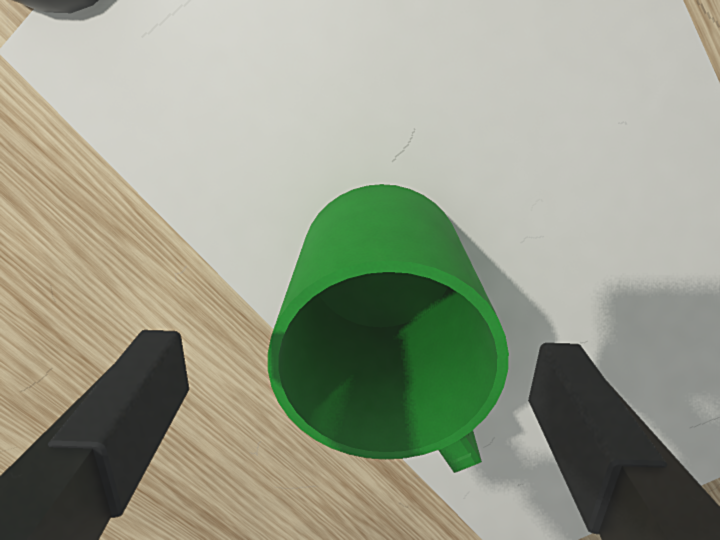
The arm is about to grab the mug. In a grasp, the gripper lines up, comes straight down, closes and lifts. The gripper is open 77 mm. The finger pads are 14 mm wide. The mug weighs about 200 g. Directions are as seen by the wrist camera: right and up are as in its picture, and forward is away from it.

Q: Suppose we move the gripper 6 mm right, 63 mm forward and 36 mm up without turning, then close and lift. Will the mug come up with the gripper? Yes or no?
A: No

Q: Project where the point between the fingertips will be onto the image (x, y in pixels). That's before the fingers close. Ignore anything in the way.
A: (375, 229)

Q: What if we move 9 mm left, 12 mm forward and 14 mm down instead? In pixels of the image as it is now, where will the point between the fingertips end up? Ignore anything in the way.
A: (323, 415)

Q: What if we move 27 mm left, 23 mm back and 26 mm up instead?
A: (205, 247)

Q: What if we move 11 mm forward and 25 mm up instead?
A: (359, 254)

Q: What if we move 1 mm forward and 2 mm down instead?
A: (359, 373)

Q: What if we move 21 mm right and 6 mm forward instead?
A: (449, 361)

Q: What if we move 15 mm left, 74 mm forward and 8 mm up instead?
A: (319, 306)

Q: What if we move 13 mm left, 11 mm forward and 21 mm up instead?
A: (307, 273)

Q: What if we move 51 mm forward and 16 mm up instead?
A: (359, 286)
